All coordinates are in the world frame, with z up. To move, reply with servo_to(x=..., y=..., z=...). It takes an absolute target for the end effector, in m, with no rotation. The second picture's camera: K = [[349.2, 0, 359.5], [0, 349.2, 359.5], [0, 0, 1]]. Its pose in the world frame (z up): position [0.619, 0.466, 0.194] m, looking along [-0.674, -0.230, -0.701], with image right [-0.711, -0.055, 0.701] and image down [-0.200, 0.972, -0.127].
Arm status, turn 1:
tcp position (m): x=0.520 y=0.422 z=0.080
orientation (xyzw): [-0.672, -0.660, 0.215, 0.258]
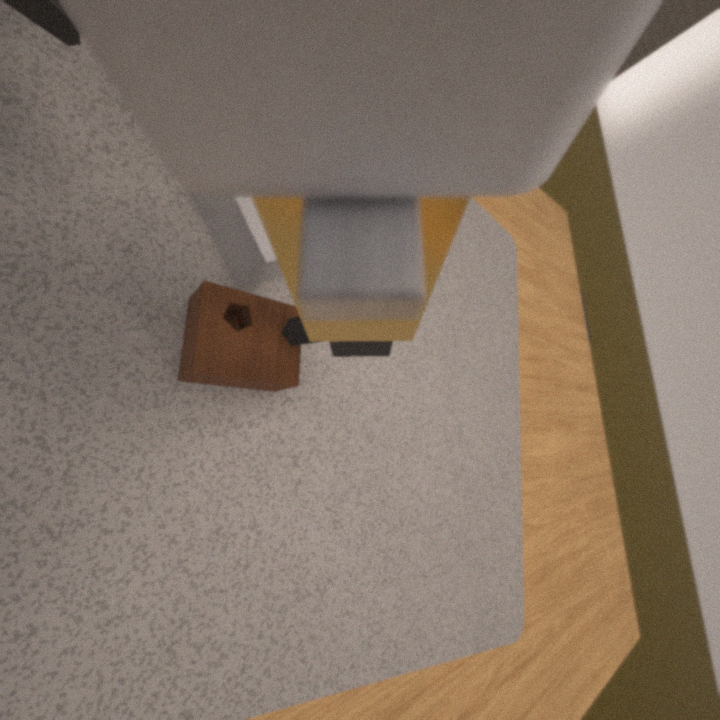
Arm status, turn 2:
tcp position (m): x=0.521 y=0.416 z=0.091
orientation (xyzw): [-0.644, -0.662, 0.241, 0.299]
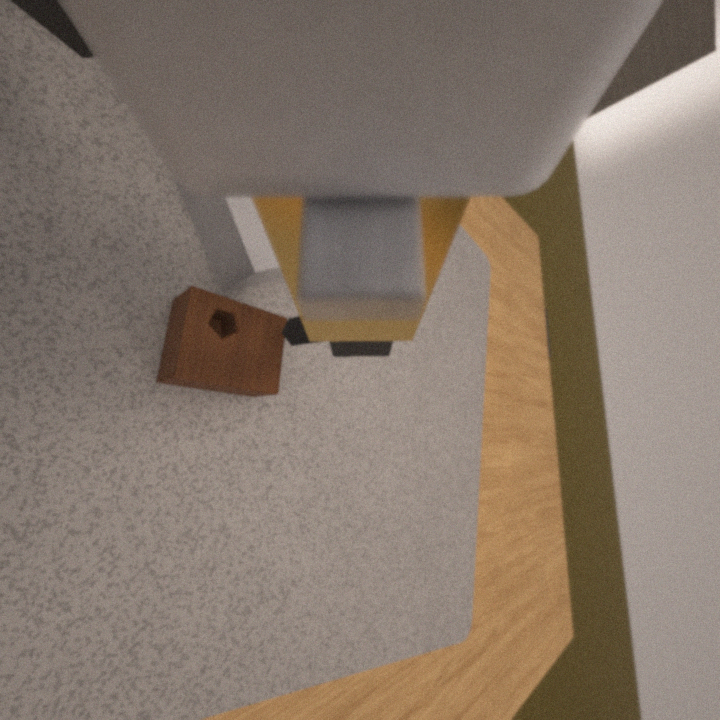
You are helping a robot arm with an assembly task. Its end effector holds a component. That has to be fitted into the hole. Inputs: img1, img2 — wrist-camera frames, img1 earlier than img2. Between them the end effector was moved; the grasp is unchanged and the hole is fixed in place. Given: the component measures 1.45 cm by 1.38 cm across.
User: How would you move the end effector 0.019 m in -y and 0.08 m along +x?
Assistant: servo_to(x=0.601, y=0.397, z=0.091)
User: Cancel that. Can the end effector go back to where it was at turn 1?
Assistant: servo_to(x=0.520, y=0.422, z=0.080)
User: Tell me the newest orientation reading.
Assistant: [-0.644, -0.662, 0.241, 0.299]
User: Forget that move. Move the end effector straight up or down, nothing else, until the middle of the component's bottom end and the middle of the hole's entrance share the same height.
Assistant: servo_to(x=0.521, y=0.416, z=0.078)
